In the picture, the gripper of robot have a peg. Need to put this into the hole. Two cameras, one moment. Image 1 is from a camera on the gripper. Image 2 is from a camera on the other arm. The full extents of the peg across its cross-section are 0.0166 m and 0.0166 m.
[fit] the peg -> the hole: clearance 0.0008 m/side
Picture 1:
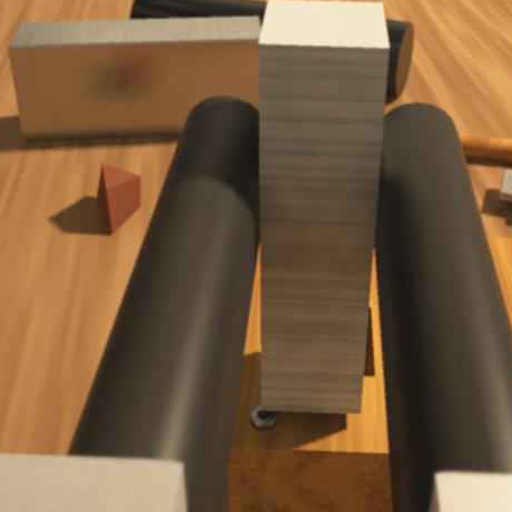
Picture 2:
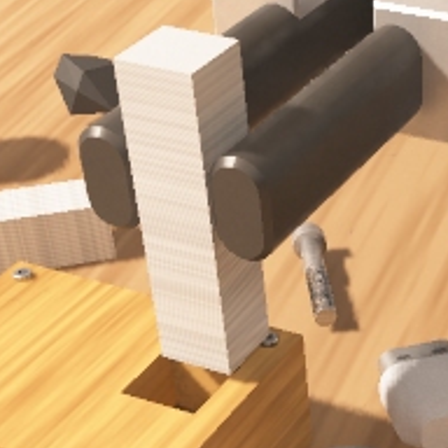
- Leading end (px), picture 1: (312, 374)
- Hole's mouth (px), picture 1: (325, 338)
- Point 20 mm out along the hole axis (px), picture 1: (329, 254)
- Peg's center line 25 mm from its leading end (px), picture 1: (316, 261)
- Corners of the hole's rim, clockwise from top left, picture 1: (280, 303), (371, 307), (375, 376), (274, 372)
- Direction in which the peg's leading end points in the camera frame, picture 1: [-0.03, 0.88, 0.47]
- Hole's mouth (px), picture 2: (180, 379)
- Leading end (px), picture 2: (216, 344)
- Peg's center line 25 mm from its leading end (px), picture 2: (203, 243)
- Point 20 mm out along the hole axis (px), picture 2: (168, 299)
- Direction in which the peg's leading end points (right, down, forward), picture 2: [0.00, 0.77, 0.64]
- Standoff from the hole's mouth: 2.4 mm
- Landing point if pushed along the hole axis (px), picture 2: (217, 353)
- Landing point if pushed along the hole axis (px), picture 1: (312, 383)
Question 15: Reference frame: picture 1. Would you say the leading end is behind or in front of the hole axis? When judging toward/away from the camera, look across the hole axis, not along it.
In front
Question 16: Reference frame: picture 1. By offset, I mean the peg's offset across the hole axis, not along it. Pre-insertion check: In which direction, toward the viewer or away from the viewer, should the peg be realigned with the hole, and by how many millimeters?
Away from the viewer, 11.3 mm
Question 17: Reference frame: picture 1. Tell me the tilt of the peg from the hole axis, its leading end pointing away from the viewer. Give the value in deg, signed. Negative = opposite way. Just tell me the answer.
0
